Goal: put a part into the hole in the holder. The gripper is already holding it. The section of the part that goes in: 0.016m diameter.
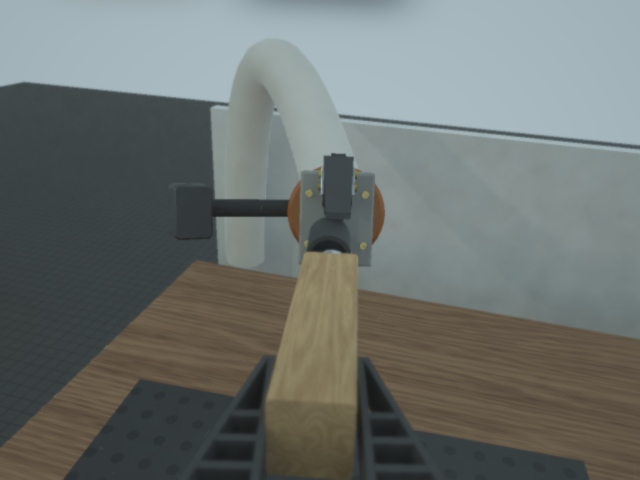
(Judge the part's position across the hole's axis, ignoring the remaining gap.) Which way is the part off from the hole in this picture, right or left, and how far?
Right, 2 mm
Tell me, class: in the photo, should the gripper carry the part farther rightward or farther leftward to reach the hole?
It should carry it farther leftward.
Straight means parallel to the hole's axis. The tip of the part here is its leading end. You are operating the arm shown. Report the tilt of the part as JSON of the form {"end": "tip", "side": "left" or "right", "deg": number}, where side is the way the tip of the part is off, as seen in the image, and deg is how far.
{"end": "tip", "side": "right", "deg": 2}
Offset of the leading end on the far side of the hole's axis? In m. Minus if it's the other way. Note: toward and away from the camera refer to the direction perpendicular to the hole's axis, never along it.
-0.001
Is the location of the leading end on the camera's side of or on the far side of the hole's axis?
camera's side
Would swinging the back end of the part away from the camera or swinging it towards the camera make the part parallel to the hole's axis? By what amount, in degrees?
6° away
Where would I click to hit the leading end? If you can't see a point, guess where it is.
(331, 266)
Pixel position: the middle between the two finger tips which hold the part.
(315, 372)
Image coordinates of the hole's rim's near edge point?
(329, 240)
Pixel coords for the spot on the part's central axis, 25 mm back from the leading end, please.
(328, 288)
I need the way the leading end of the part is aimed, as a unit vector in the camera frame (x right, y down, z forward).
[0.06, -0.29, 0.96]
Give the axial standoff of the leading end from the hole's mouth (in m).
0.012
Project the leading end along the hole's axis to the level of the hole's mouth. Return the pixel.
(331, 254)
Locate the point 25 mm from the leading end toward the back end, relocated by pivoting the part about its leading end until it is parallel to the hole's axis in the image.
(330, 294)
